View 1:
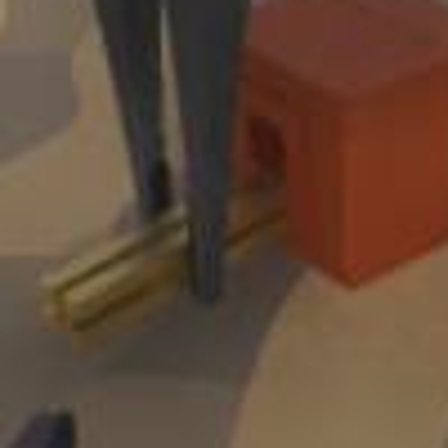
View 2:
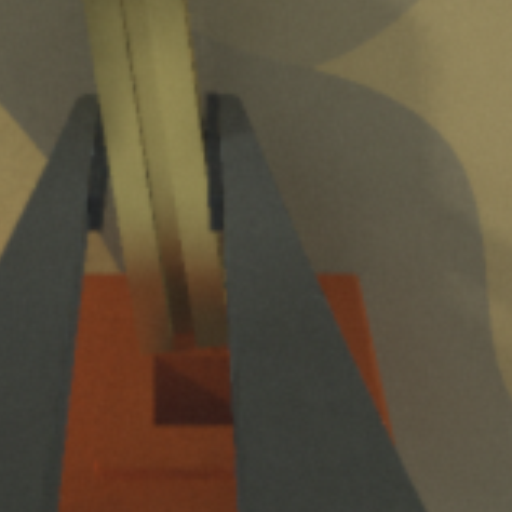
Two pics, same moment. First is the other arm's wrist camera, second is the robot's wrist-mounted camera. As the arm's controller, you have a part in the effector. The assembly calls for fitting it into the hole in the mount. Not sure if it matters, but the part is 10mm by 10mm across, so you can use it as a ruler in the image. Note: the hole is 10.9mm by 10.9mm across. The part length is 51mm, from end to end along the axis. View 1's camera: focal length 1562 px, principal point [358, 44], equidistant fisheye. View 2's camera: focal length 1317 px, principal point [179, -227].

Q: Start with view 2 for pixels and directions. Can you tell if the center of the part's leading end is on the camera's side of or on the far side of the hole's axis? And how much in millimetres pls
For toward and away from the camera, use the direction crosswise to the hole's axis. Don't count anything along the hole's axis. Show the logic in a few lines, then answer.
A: View 2: tip at [184, 320], hole at [204, 389]
View 1: tip at [270, 197], hole at [265, 144]
Let g be the gap along the axis, d the offset away from view 2's camera, and s the offset to the right in view 2
s ≈ -2.2 mm
In view 2 it looks 7.0 mm out along the axis: 0.78 g + 0.62 d + 0.01 s = 7.0
In view 1 it looks 9.6 mm across the axis (down is positive): 0.8 d - 0.6 s = 9.6
Solving: g = 0.8 mm, d = 10.3 mm
Final answer: 10.3 mm to the far side

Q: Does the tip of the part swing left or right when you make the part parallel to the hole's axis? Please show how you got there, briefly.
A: Tip at [184, 320]
30 mm back along its center line: [148, 79]
If it were straight, that would be at [184, 76]
The difference has a component of 36.1 px left
At about 9.28 px/mm, that's 36.1 / 9.28 = 3.9 mm
Its tail end leans asin(3.9 / 30) = 7° that way, so its tip points right
Final answer: left
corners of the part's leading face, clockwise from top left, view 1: [251, 165], [289, 184], [290, 229], [253, 210]
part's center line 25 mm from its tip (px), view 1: [173, 252]
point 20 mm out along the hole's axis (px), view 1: [177, 181]
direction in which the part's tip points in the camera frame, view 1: [0.66, -0.33, 0.67]
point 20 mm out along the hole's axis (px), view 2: [205, 220]
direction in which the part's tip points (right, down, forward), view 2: [0.13, 0.96, 0.23]
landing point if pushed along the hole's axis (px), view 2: [184, 327]
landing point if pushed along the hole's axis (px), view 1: [274, 195]

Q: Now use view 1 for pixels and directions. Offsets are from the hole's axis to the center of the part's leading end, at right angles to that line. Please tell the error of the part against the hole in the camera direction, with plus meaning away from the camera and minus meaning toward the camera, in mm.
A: +4.6 mm
